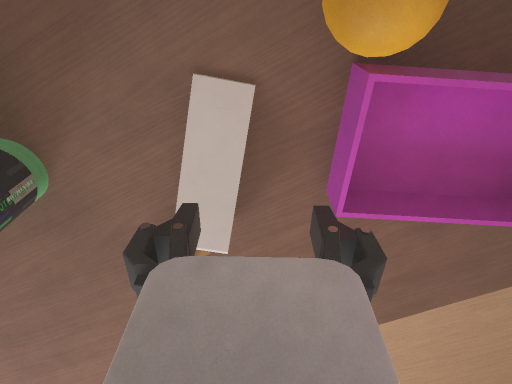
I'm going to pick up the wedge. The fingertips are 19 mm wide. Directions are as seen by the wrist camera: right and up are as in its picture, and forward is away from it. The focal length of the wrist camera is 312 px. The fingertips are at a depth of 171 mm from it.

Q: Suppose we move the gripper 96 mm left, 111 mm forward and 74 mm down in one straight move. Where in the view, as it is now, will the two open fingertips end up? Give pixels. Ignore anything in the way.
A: [115, 289] and [182, 291]

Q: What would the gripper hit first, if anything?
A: Nothing

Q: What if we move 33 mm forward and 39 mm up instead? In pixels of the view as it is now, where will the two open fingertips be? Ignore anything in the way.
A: [208, 153] and [302, 155]

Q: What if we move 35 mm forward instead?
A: [210, 213] and [302, 215]

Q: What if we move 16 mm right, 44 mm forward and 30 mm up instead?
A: [235, 168] and [323, 170]

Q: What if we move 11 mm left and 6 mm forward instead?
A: [181, 216] and [289, 218]

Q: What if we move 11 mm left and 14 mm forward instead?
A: [185, 215] and [288, 217]

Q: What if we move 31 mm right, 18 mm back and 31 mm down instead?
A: [256, 283] and [380, 286]

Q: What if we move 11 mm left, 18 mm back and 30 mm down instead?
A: [170, 283] and [295, 285]

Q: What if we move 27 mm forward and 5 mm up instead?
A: [207, 206] and [303, 208]
